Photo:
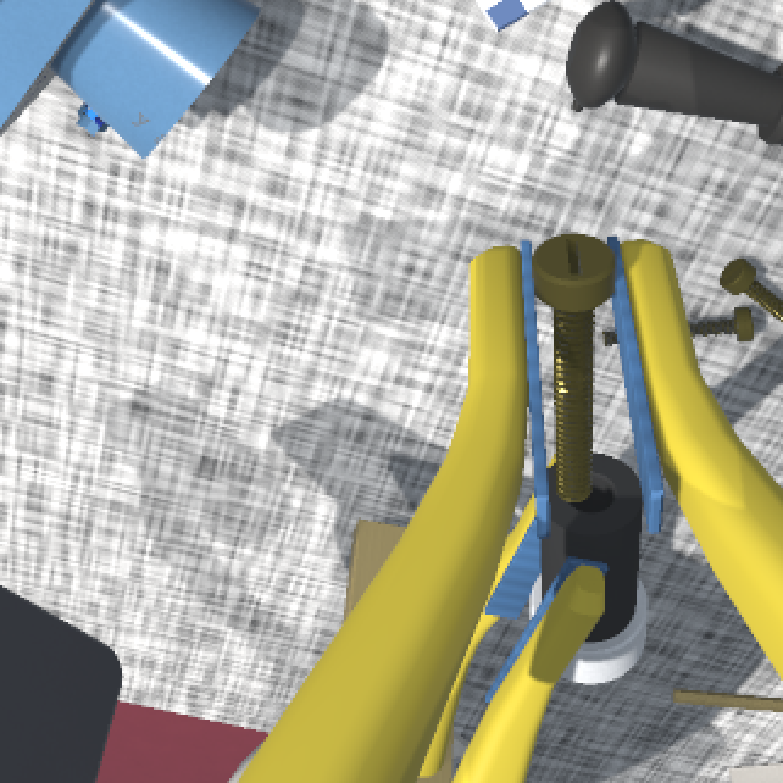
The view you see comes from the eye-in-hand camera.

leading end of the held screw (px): [573, 489]
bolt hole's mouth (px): [590, 492]
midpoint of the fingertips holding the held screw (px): [569, 256]
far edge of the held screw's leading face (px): [573, 475]
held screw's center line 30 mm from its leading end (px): [573, 274]
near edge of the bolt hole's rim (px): [590, 510]
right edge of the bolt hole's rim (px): [613, 492]
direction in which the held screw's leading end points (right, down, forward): [0.04, 0.78, 0.62]
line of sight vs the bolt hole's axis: 39°
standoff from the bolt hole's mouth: 6 mm
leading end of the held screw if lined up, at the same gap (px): [591, 460]
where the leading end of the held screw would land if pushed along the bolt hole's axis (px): [573, 521]
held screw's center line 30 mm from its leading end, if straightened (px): [573, 274]
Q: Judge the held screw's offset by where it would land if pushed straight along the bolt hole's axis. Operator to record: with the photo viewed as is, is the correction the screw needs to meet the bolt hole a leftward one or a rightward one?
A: Rightward
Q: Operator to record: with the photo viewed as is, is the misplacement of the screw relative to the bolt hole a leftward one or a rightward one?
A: Leftward
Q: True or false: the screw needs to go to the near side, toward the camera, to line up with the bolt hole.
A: False
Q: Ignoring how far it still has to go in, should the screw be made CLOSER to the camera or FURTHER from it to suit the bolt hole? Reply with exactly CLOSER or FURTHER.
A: FURTHER
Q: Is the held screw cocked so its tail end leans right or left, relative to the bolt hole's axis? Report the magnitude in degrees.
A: 0°
